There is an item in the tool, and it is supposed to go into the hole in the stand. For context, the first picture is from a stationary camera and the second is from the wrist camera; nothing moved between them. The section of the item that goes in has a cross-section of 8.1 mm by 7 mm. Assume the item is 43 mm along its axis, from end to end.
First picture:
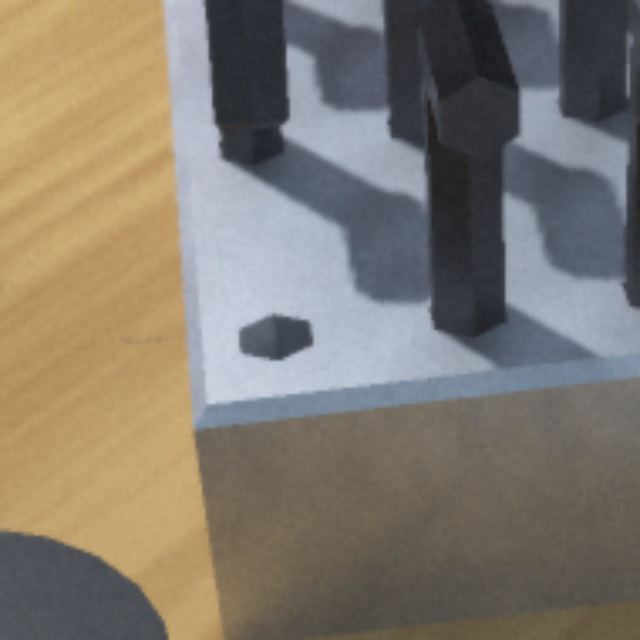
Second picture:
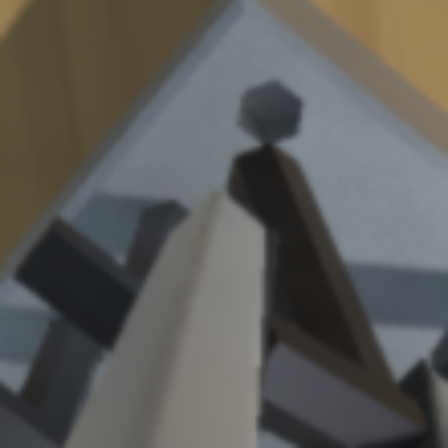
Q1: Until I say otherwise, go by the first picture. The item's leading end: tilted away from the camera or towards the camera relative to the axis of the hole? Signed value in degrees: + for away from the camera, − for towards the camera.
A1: -21
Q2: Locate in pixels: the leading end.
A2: [252, 124]
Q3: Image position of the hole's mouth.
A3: [275, 337]
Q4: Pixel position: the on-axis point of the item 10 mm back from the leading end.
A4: [245, 13]
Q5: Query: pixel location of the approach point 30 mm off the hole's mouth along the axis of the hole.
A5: [246, 65]
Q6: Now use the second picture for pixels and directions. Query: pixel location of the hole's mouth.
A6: [270, 113]
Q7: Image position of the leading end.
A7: [261, 172]
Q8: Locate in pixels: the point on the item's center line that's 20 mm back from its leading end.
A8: [306, 288]
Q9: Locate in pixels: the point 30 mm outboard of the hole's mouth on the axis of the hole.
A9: [258, 190]
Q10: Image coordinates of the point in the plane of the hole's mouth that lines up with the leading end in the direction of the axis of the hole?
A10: [270, 113]
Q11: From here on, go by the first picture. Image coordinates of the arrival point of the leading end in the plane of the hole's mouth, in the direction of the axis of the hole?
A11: [275, 337]
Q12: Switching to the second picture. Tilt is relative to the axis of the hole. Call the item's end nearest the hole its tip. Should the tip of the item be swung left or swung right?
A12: It should be swung right.
